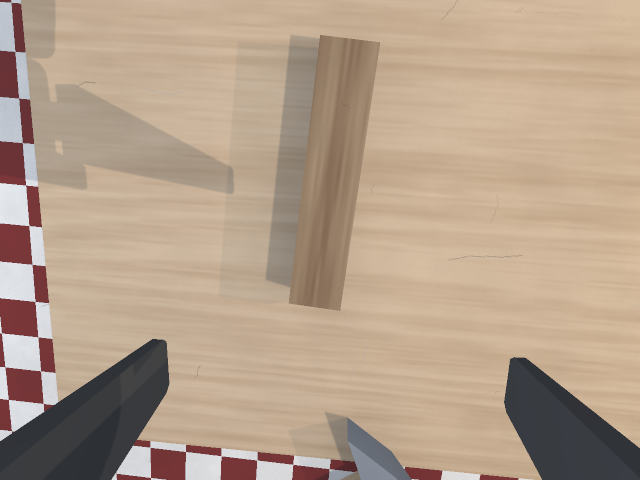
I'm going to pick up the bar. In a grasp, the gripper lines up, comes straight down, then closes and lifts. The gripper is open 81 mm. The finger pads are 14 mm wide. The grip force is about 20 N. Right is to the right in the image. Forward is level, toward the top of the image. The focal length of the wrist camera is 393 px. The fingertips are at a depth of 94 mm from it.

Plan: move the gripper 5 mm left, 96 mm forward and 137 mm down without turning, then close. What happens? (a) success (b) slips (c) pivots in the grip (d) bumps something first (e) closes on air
a

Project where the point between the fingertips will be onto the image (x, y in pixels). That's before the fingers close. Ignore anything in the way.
(331, 66)

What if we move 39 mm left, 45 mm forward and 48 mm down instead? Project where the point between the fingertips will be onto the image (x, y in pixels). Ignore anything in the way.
(222, 170)
